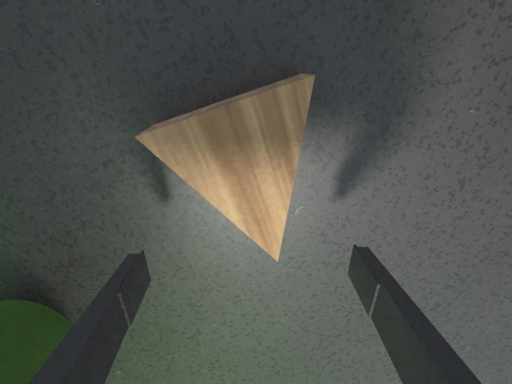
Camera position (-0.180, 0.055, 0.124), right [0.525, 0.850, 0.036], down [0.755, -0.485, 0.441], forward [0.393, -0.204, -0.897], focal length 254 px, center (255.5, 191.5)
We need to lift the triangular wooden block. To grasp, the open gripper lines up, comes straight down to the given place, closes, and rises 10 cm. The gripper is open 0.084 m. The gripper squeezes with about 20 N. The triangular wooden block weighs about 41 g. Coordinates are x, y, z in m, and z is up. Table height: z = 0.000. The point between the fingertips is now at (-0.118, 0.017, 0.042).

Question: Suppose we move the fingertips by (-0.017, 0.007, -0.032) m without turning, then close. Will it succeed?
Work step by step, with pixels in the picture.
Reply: Open fingertips: (157, 192) and (327, 188)
Their height above the table: 0.010 m
Way in: clear.
The fingers overlap it by 0.014 m from their tips.
Width at the pads: 0.042 m
Once gripped, the pads press on it about 25° from head-on.
Weight: about 41 g
Center of mass: (244, 160), 0.016 m horizontally from the middle of where it's gripped
The pads can hold that.
Answer: Yes

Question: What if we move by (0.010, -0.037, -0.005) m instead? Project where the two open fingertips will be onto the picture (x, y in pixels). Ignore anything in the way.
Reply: (107, 304) and (283, 298)

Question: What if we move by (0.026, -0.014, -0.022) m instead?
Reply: (175, 279) and (329, 274)

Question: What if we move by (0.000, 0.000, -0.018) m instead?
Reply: (160, 239) and (336, 234)

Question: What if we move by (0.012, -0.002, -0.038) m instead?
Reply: (183, 232) and (330, 228)
